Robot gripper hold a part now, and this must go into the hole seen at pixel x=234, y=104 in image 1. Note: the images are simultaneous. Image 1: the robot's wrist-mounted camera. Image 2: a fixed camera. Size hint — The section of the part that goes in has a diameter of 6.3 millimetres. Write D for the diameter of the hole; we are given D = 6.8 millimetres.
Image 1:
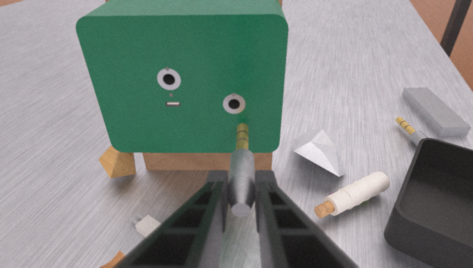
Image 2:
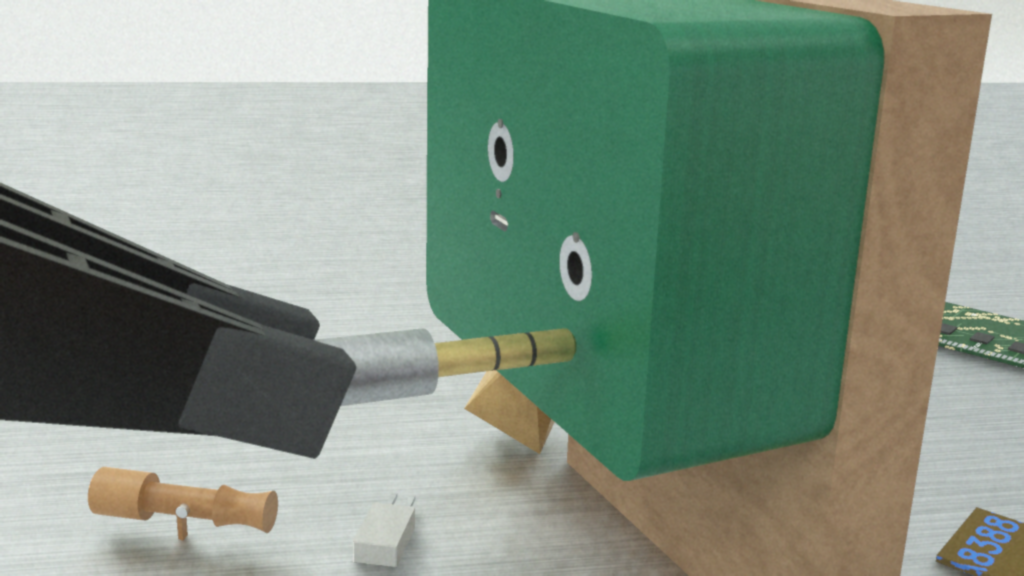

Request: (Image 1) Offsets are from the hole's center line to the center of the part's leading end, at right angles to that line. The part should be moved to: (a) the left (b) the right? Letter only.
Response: a
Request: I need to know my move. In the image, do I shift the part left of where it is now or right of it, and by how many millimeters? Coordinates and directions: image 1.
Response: Left of it, 5 mm
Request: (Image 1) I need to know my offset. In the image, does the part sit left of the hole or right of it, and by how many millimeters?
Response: Right of it, 5 mm
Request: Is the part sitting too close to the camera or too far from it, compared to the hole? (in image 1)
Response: Too far
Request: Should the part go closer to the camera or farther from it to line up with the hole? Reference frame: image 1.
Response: Closer
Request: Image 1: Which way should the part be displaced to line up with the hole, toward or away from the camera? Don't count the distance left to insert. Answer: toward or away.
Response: toward
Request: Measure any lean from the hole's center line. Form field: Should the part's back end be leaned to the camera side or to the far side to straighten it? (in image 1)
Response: The back end should be leaned 2° to the far side.
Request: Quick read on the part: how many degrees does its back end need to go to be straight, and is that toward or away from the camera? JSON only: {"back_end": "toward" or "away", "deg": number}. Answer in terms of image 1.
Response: {"back_end": "away", "deg": 2}
